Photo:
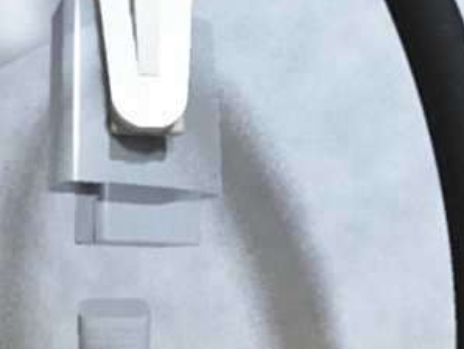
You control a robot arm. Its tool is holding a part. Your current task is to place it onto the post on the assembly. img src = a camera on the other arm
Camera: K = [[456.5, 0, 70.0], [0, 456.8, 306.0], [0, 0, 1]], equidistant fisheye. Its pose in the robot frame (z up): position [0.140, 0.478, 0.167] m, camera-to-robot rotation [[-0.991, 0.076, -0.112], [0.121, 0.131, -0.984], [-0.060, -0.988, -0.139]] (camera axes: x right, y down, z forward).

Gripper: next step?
Tilt the part's back end 17° to the near side, pivoting on its leading end. Twist it 19° clockwise, as seen from its back end. Shift the part 3.5 mm left and 1.6 mm to the near side. Then push it straight on.

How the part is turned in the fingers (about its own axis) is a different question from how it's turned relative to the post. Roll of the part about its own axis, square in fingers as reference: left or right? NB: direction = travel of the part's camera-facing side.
right

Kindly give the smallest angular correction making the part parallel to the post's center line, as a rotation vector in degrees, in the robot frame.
[-16, 4, -1]

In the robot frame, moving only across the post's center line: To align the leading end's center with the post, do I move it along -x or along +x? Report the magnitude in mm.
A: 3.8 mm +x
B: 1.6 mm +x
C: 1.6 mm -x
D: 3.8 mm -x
A

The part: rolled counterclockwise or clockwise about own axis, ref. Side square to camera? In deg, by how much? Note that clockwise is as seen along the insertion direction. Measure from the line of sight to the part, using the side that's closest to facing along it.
counterclockwise, 25°

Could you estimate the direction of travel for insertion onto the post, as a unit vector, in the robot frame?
[0.00, -0.24, -0.97]
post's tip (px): (114, 307)
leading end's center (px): (135, 244)
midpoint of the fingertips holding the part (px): (142, 148)
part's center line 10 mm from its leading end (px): (135, 185)
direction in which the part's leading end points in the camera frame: [-0.01, 1.00, 0.09]
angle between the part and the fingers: 0°
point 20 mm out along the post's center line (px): (113, 190)
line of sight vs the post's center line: 68°

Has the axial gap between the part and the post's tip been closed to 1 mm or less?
no
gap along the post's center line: 10.7 mm
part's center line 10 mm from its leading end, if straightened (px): (136, 185)
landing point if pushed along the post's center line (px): (134, 304)
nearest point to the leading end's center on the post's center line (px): (114, 247)
